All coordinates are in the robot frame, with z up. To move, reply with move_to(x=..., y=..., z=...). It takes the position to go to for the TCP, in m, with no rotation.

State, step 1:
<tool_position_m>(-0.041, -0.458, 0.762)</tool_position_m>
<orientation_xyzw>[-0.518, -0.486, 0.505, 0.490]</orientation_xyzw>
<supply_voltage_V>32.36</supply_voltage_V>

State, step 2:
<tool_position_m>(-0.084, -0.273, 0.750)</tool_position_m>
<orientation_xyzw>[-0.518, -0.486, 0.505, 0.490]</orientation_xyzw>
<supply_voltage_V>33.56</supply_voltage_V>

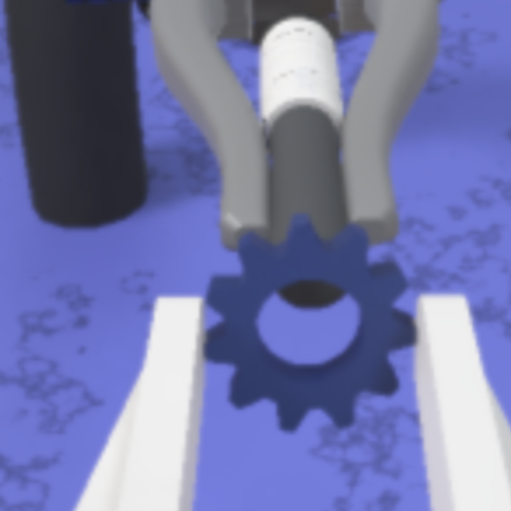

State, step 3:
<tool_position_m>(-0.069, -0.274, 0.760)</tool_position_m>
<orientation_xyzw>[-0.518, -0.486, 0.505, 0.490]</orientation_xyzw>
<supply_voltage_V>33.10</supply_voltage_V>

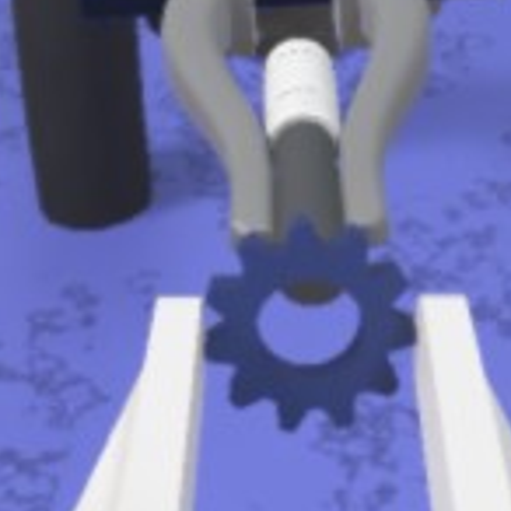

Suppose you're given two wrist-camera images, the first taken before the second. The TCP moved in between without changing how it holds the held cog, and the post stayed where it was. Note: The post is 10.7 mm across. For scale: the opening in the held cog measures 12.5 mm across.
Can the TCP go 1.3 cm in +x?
move_to(x=-0.056, y=-0.274, z=0.760)
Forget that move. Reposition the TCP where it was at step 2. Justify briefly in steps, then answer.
Now at (-0.069, -0.274, 0.760)
Move by (-0.015, 0.001, -0.010)
x: -0.069 - 0.015 = -0.084
y: -0.274 + 0.001 = -0.273
z: 0.760 - 0.010 = 0.750
Answer: move_to(x=-0.084, y=-0.273, z=0.750)
